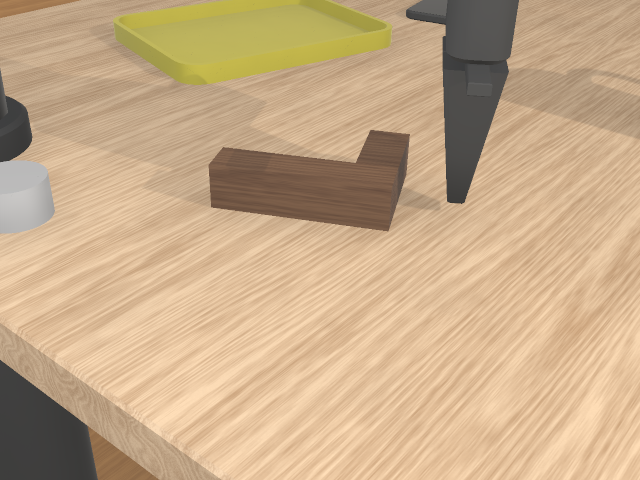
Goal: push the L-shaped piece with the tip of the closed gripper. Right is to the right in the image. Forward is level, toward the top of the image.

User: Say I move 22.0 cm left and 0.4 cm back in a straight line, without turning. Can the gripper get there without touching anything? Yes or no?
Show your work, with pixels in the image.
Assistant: Path of the gripper's tip: (455, 199) to (51, 196)
Height above the table: 0.8 cm to 0.8 cm
After 2.5 cm, a finger hits the L-shaped piece at (400, 160).
Answer: No
